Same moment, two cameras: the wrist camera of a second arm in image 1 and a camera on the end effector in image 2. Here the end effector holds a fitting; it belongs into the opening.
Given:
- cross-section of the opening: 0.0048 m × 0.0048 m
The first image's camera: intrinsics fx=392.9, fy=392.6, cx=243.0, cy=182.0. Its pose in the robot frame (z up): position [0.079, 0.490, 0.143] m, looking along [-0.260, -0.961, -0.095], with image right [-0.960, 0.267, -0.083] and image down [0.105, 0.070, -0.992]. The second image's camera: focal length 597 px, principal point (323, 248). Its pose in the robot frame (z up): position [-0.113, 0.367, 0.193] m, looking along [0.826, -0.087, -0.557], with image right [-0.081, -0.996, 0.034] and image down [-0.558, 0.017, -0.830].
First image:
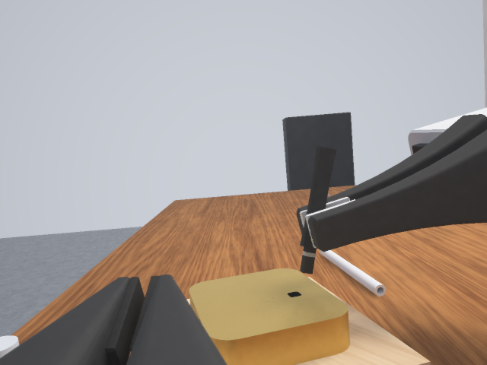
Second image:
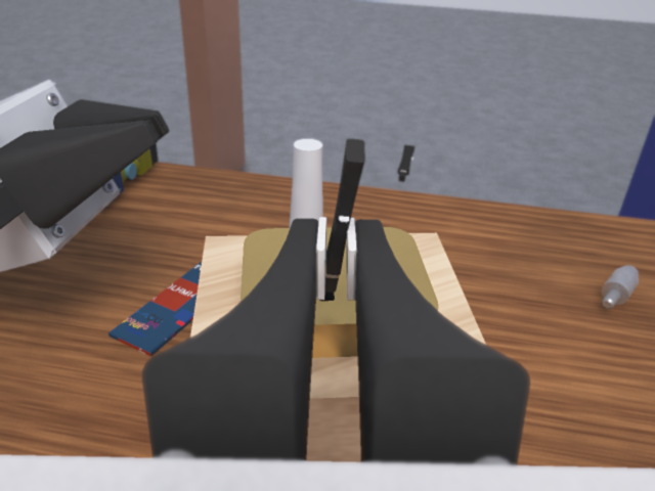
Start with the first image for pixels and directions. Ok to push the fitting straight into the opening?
No. Tilt the fitting's top 13° left and 9° closer to the camera, pivoting on its leading end. Twist it 5° counterclockwise, as seen from its top. Shift the fitting 5 mm left and 2 mm closer to the camera. Then slide it straight in.
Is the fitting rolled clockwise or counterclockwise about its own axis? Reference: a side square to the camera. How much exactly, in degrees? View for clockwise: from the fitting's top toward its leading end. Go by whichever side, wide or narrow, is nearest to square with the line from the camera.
Unclear from this view: probably between 15° clockwise and 28° counterclockwise. I'd look again from closer, or from another side.
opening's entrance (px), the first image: (294, 294)
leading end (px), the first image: (306, 272)
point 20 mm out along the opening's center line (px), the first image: (290, 244)
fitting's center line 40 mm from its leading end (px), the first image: (322, 172)
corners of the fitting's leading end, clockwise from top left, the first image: (299, 270), (309, 272), (313, 274), (302, 273)
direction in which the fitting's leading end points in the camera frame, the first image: [-0.17, 0.99, -0.03]
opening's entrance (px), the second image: (326, 295)
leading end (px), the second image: (328, 286)
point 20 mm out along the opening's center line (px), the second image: (328, 239)
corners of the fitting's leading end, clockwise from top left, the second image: (321, 279), (336, 281), (336, 293), (320, 291)
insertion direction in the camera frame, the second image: [-0.03, 0.83, 0.56]
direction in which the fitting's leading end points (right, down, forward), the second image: [-0.11, 0.65, 0.76]
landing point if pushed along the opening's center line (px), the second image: (327, 307)
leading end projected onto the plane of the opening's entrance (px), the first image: (307, 291)
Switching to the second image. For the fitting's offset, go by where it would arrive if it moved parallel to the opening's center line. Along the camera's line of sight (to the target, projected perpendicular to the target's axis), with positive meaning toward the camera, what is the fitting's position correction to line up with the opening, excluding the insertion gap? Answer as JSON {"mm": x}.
{"mm": -6}
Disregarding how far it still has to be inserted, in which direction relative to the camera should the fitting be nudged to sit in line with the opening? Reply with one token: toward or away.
away
